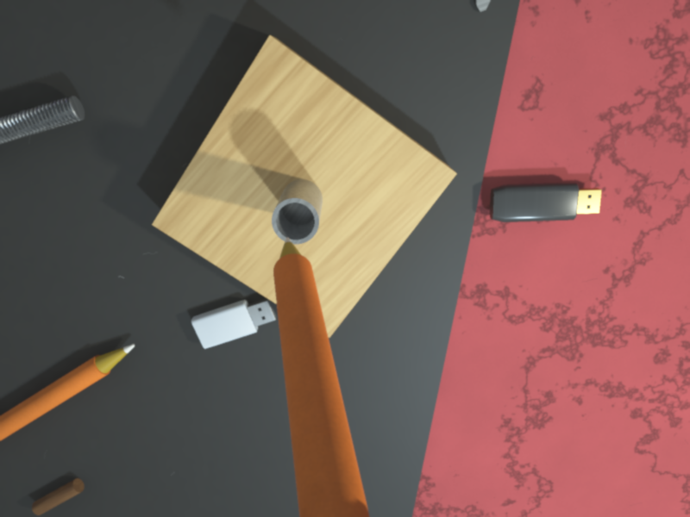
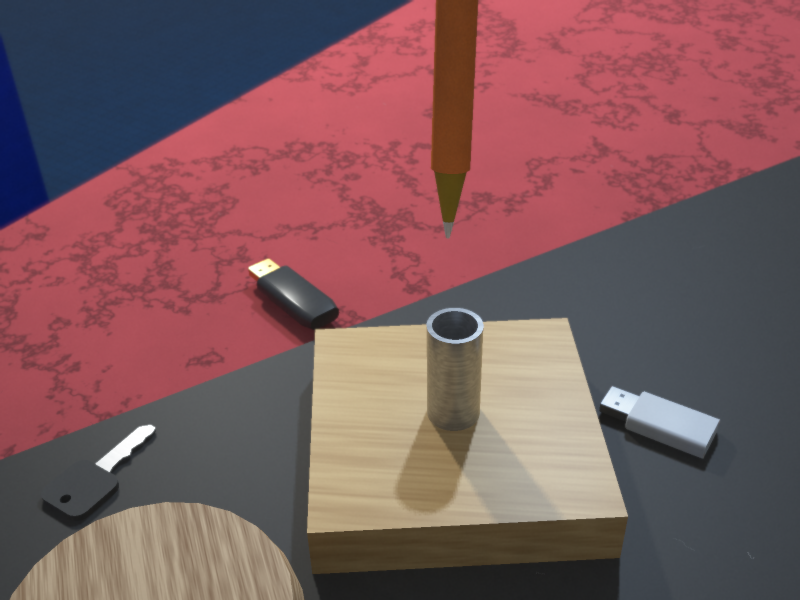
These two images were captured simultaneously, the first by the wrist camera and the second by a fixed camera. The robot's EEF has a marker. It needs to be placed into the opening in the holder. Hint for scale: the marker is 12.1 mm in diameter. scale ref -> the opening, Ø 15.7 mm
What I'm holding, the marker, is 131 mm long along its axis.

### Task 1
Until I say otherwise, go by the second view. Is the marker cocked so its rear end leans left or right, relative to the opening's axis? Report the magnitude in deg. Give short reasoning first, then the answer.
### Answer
Leading end at [447, 237]
50 mm back along its center line: [454, 76]
If it were straight, that would be at [449, 89]
The difference has a component of 4.4 px right
At about 3.49 px/mm, that's 4.4 / 3.49 = 1.3 mm
Its rear end leans asin(1.3 / 50) = 1° that way, so its leading end points left
=> right, 1°

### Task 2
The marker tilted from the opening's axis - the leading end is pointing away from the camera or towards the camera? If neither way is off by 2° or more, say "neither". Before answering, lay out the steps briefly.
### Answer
If it were straight, the marker would be seen about 57° from end-on
It's seen about 70° from end-on
Its rear end leans 70 - 57 = 13° away from the camera, so its leading end points towards the camera
=> towards

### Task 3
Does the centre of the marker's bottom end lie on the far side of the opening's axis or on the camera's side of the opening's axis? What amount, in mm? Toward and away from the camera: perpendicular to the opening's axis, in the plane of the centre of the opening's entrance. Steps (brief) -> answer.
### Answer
The second view: leading end at [447, 237], opening at [454, 325]
The first view: leading end at [287, 239], opening at [295, 221]
Let g be the gap along the axis, d the offset away from the second view's camera, and s the offset to the right in the second view
s ≈ -2.8 mm
In the second view it looks 27.4 mm out along the axis: 0.78 g + 0.63 d = 27.4
In the first view it looks -0.8 mm across the axis (right is positive): 0.92 d - 0.39 s = -0.8
Solving: g = 36.8 mm, d = -2.1 mm
=> camera's side, 2.1 mm
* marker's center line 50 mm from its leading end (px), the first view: [301, 320]
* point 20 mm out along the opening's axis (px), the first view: [291, 235]
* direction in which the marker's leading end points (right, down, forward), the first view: [-0.16, -0.48, 0.86]
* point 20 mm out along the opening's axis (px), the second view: [455, 277]
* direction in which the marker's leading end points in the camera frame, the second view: [-0.02, 0.91, 0.41]
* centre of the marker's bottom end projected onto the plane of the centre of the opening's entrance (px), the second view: [446, 328]
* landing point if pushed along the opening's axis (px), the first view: [295, 213]
